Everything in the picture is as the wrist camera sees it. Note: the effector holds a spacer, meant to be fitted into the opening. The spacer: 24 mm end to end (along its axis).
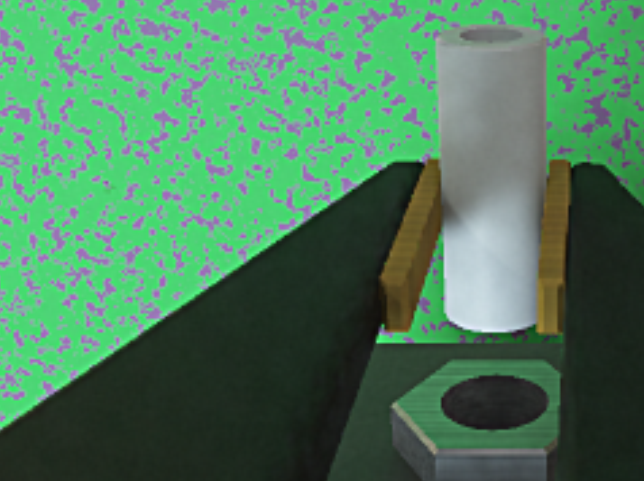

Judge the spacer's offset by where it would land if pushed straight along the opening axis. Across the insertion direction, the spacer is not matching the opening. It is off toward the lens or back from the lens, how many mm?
Toward the lens, 0.9 mm.
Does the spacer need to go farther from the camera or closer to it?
Farther from the camera, by 0.9 mm.
